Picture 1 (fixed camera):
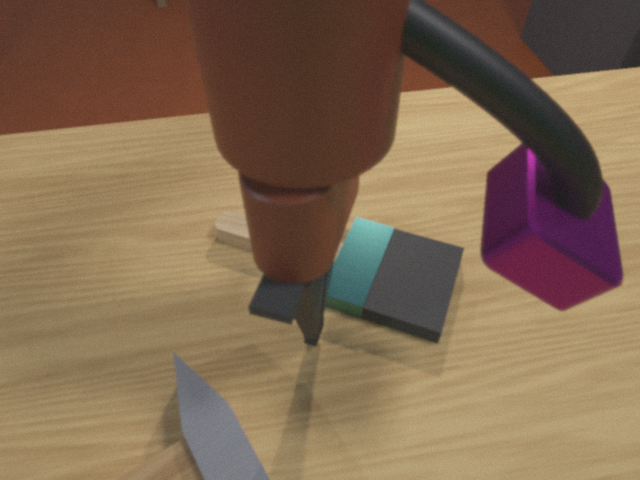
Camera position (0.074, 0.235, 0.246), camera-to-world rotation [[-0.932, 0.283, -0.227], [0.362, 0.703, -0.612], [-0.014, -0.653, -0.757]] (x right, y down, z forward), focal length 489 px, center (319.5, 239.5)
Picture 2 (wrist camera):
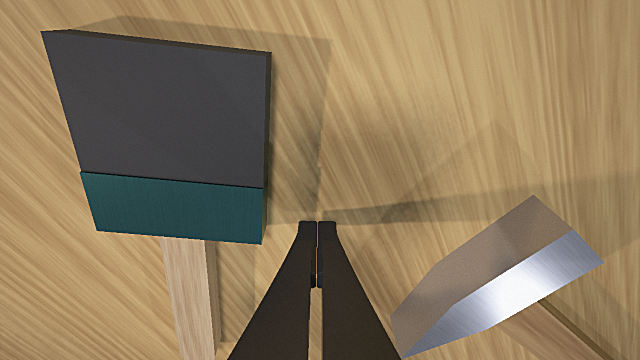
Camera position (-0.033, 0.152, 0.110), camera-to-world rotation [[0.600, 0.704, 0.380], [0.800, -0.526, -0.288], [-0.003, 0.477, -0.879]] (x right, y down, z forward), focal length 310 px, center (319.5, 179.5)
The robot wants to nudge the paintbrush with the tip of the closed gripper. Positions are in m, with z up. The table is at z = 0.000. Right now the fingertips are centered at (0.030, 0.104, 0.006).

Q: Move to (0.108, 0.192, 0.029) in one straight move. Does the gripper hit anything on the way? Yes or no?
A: Yes

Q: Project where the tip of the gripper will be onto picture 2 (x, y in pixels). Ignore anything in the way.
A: (637, 287)

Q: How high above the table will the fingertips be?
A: 0.029 m

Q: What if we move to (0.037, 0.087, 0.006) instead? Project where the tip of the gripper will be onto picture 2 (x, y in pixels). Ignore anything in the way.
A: (296, 256)

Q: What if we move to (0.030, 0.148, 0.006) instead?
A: (410, 171)
